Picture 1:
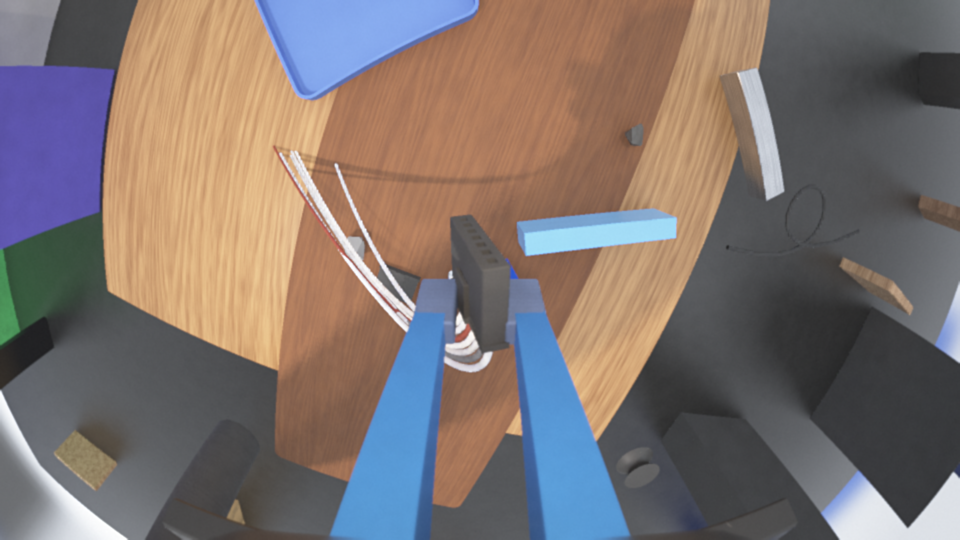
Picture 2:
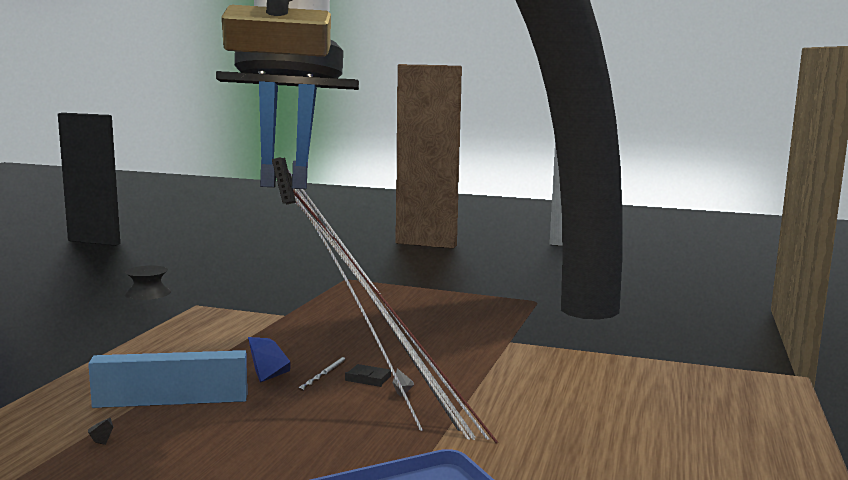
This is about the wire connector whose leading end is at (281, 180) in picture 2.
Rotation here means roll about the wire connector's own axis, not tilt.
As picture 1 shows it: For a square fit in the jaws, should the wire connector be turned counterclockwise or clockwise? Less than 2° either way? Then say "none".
clockwise

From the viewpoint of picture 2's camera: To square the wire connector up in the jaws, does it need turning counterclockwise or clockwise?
clockwise
